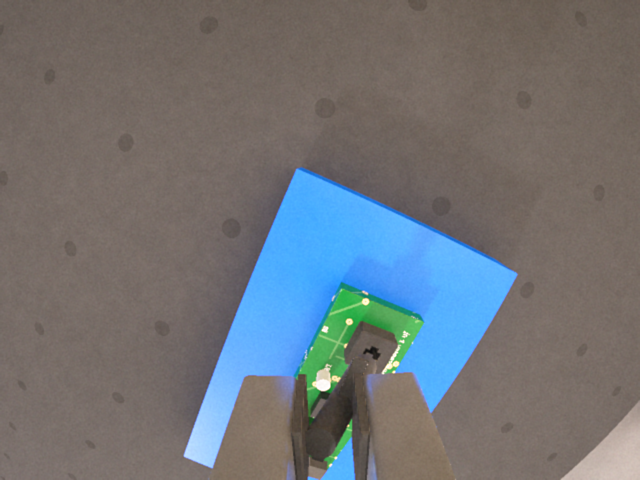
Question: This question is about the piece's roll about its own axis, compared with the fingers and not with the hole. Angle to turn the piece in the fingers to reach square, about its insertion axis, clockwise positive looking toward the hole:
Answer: -21.1°

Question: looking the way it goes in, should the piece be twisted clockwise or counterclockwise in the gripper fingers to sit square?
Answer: counterclockwise

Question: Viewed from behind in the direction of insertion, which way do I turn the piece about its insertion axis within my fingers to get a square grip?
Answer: Anticlockwise

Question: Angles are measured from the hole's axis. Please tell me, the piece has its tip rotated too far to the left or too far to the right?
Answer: Too far to the right.

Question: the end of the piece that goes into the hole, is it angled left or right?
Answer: right

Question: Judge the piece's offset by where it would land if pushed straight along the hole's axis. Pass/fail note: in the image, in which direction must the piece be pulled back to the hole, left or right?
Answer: Right

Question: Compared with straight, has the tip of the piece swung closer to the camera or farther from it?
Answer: farther

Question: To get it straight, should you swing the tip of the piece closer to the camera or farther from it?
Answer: closer

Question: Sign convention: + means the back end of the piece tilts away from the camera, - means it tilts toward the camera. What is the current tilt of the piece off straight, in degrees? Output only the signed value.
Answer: -13.3
